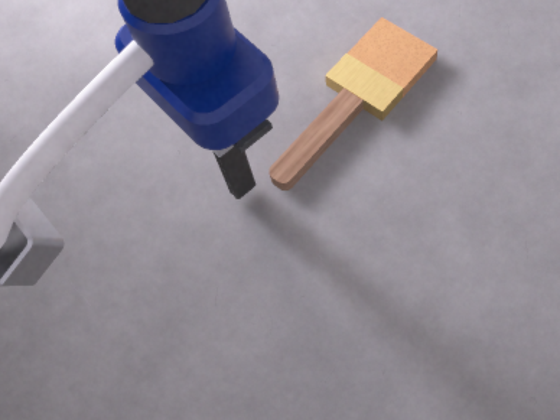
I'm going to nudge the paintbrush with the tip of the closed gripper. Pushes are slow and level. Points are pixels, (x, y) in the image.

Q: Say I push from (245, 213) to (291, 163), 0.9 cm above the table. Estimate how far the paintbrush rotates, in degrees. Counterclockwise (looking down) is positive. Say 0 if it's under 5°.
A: 0
